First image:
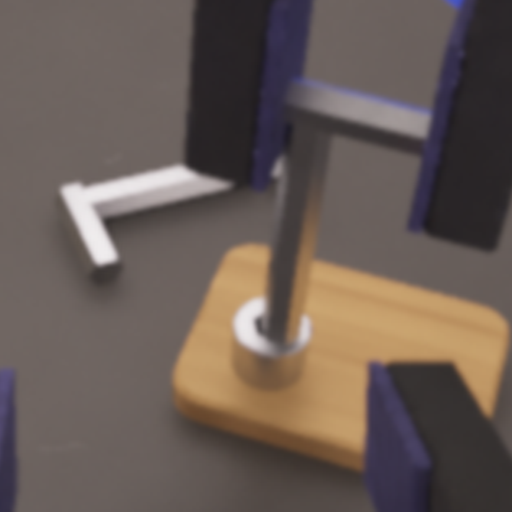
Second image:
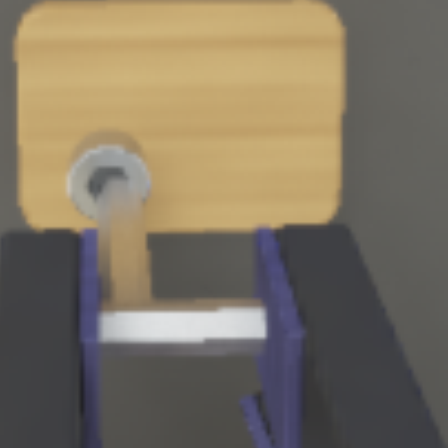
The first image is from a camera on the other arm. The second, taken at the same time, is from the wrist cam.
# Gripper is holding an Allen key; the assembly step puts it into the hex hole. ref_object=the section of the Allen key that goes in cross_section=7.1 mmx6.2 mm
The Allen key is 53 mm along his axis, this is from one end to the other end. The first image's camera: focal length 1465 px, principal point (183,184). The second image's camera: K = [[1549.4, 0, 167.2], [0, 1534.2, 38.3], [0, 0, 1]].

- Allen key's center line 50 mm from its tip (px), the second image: (127,329)
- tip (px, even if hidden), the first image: (280,332)
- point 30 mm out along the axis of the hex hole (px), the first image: (290,197)
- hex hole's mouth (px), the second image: (109,185)
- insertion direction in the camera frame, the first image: [-0.05, 0.73, 0.68]

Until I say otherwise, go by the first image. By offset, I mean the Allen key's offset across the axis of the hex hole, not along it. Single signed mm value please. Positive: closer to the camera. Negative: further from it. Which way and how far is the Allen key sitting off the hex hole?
1.8

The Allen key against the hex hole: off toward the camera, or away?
toward the camera
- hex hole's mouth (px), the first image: (272,325)
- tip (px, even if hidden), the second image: (119,195)
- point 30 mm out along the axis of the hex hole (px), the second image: (111,257)

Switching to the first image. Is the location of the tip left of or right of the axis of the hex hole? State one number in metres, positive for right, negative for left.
0.0014
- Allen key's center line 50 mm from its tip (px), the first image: (312,104)
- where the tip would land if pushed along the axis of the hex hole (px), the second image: (119,194)
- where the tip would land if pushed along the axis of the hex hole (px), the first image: (279,334)

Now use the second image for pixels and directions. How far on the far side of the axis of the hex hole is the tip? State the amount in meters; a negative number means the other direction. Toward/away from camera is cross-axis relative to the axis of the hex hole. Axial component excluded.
0.0016

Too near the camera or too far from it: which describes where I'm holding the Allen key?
Too far from it.

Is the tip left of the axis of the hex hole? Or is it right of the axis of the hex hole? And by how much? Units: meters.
right, 0.0016 m
